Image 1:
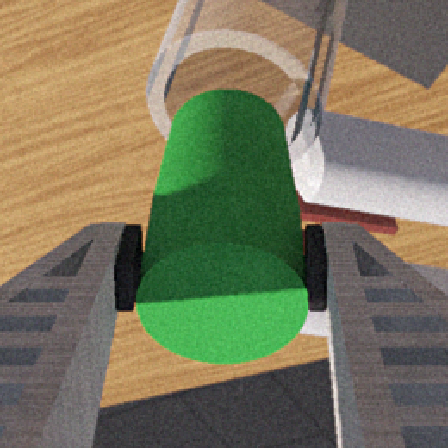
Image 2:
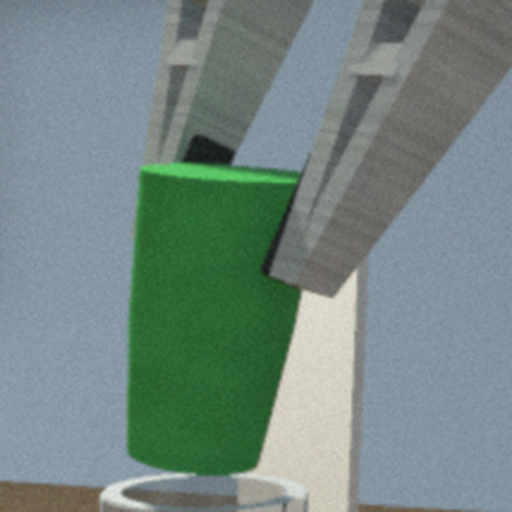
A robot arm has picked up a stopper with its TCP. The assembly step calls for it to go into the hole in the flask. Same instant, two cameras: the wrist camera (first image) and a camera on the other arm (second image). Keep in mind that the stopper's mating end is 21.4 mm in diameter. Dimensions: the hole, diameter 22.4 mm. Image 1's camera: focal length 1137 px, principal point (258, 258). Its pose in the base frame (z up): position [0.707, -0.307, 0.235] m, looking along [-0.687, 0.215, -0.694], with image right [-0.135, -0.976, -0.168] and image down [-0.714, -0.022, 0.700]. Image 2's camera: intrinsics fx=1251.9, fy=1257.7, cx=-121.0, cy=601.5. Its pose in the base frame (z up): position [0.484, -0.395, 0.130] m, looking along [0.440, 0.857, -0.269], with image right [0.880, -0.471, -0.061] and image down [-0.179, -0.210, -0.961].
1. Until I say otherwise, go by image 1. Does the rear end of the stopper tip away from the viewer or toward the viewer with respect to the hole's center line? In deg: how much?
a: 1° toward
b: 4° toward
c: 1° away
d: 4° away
b

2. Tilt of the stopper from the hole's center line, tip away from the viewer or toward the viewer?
Away

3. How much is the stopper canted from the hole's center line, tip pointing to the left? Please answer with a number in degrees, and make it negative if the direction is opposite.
9

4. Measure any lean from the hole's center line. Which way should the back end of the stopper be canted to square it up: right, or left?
It should be canted left.

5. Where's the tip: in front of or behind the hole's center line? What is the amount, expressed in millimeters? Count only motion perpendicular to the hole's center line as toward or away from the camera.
1.7 mm behind

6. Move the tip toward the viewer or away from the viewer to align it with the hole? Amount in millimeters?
1.7 mm toward
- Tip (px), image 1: (227, 136)
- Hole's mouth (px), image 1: (233, 107)
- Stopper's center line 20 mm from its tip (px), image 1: (225, 222)
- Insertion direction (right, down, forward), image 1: [0.17, -0.70, 0.69]
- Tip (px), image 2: (192, 455)
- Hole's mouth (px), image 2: (202, 490)
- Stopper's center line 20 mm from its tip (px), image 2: (212, 307)
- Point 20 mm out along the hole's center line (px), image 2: (203, 343)
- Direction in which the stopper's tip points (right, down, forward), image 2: [-0.03, 0.91, 0.41]
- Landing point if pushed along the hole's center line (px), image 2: (191, 492)
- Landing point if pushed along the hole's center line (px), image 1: (234, 116)

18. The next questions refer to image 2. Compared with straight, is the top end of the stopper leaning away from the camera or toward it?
Toward

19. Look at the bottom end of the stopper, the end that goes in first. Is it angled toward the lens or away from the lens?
away
